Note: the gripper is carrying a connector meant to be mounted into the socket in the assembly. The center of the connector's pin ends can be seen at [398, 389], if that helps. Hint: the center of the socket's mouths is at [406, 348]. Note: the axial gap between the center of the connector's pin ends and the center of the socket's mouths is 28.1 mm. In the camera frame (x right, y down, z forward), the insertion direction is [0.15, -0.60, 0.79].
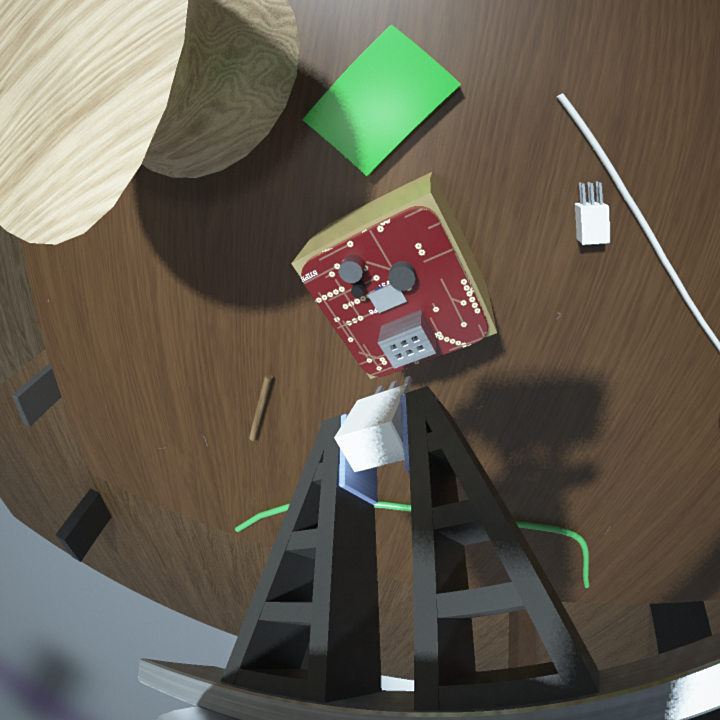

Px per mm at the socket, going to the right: 3.4

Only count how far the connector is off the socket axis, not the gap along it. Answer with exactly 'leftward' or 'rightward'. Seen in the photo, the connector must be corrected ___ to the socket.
rightward

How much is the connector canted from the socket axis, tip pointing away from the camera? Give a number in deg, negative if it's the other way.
+13

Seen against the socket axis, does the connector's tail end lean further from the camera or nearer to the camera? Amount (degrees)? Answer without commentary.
13° nearer

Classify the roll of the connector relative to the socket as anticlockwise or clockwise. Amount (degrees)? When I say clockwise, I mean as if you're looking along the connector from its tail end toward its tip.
0°
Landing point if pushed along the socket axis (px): [405, 324]

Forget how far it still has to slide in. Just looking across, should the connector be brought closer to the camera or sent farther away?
farther away
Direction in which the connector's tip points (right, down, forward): [0.28, -0.38, 0.88]
